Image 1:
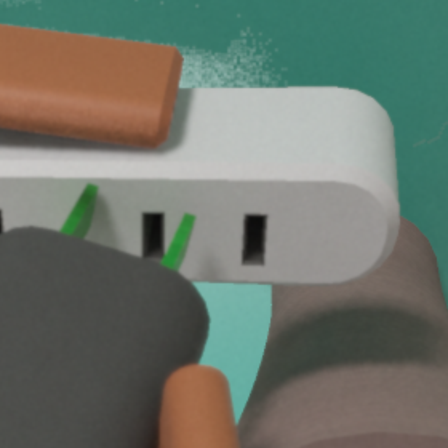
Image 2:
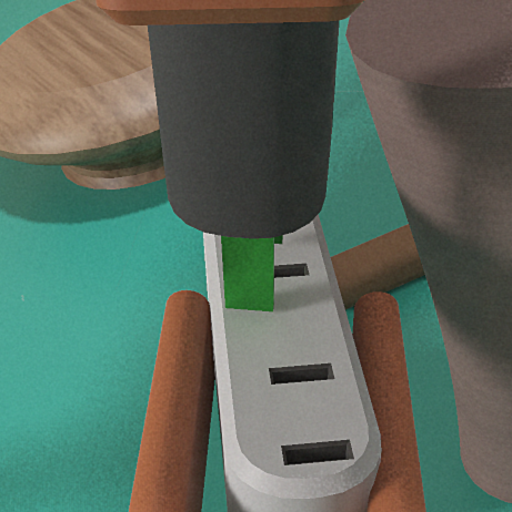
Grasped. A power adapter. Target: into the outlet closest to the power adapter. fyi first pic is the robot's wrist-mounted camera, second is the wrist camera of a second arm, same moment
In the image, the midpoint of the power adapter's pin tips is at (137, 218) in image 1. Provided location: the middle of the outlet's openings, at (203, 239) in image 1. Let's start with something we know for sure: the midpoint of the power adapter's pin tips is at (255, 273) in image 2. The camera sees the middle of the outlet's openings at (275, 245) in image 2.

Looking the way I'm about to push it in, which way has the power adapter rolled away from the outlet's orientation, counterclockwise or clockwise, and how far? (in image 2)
Clockwise, 12°.

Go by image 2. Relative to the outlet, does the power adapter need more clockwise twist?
No.

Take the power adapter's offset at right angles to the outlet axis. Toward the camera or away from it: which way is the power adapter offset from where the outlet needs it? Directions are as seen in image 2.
Toward

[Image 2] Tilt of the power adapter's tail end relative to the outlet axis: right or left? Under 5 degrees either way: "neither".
neither

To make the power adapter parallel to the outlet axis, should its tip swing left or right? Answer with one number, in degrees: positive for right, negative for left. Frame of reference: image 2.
0

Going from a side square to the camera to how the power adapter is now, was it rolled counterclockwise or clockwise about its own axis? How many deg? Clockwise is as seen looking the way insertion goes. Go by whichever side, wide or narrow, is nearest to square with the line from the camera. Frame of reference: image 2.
clockwise, 7 degrees

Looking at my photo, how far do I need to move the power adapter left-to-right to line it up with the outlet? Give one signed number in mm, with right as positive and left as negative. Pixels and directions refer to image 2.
+2.9 mm

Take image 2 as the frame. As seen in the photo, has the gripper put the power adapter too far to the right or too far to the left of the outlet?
It has put it too far to the left.

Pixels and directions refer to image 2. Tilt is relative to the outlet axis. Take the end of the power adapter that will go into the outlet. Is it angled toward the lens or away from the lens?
Away from the lens

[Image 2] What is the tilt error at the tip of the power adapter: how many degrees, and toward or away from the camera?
10° away from the camera
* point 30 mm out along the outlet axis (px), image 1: (183, 389)
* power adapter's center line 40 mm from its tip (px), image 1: (33, 418)
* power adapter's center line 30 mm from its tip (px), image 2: (251, 83)
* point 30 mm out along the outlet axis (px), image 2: (273, 42)
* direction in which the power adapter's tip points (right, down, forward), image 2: [-0.01, 0.64, 0.77]
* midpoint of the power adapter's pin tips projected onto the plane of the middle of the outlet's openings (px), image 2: (255, 280)
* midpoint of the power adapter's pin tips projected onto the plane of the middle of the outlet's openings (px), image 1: (138, 212)

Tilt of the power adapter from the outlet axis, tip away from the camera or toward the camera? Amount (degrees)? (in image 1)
toward, 1 degree
